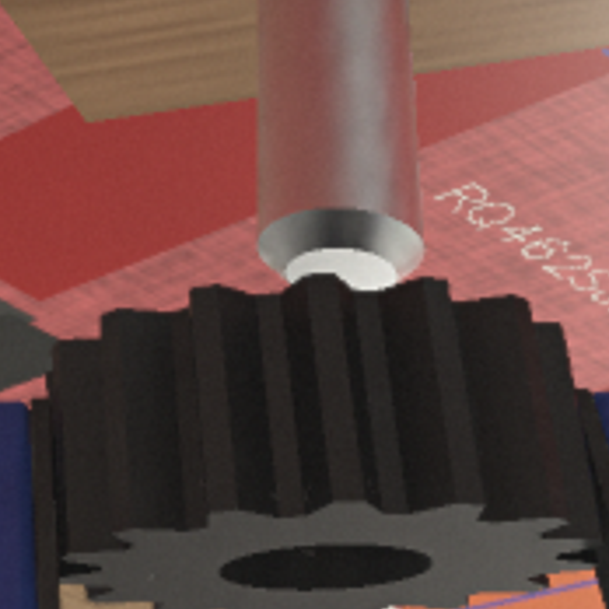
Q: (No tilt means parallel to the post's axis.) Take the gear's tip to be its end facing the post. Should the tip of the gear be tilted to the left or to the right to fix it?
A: The tip should be tilted to the right.
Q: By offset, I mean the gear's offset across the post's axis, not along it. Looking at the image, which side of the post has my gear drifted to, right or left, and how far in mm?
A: Left, 3 mm
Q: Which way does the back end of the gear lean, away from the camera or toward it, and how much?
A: Away from the camera, 9 degrees.
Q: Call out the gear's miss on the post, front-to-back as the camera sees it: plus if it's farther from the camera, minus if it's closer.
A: -6 mm
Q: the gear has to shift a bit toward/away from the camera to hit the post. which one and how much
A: away, 6 mm
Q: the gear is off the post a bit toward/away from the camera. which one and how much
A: toward, 6 mm
